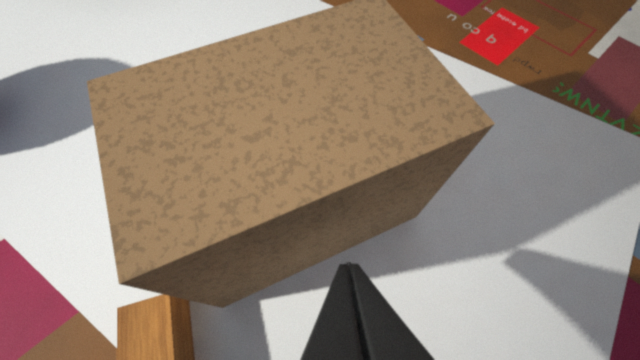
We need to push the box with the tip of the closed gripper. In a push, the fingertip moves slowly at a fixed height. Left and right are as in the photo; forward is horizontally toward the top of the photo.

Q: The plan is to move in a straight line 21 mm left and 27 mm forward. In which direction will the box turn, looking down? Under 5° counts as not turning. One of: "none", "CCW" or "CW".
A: CW

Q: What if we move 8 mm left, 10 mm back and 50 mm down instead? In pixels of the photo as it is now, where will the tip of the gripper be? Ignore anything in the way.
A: [324, 310]

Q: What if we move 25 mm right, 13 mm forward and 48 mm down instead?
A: [387, 260]

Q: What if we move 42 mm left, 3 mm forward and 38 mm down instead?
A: [252, 277]

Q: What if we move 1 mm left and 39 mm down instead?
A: [339, 285]
